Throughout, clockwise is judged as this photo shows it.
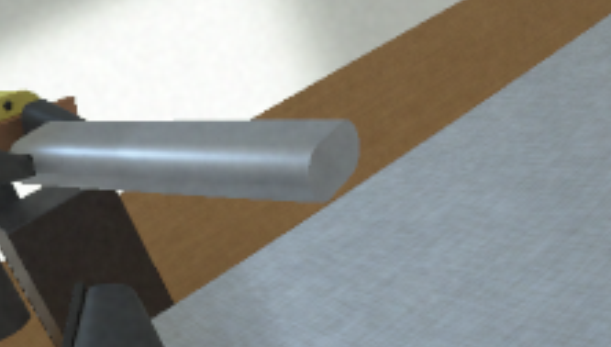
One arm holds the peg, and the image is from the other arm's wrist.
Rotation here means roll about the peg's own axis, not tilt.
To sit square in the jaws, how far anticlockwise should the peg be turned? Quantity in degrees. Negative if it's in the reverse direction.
-8.6
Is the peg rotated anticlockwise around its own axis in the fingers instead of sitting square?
Yes
